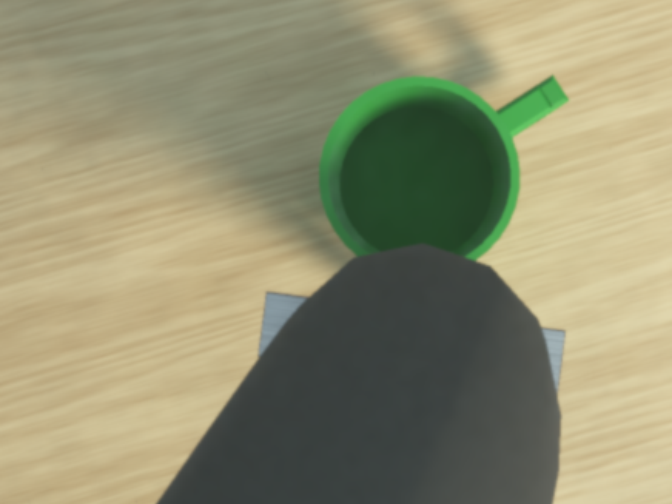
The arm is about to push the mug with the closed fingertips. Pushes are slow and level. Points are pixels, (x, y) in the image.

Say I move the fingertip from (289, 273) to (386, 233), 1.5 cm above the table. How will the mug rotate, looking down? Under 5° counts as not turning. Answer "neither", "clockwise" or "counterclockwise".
counterclockwise
